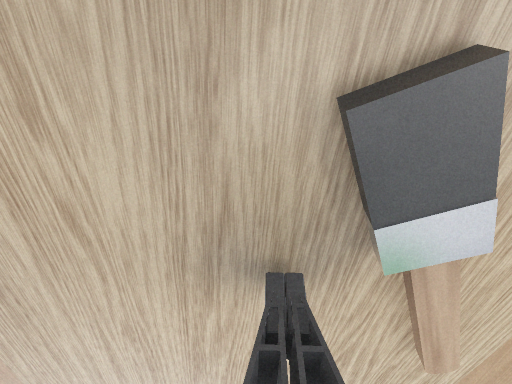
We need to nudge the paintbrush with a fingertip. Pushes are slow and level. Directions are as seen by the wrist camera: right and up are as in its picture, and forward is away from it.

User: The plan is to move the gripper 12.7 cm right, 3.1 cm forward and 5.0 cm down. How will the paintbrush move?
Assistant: It slides, and turns counterclockwise by about 20° (seen from above).

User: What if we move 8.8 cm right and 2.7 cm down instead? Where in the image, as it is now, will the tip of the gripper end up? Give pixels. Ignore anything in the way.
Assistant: [476, 346]

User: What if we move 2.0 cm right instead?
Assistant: [326, 287]

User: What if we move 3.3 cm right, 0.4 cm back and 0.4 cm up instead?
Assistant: [359, 281]

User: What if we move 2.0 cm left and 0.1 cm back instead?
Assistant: [239, 287]
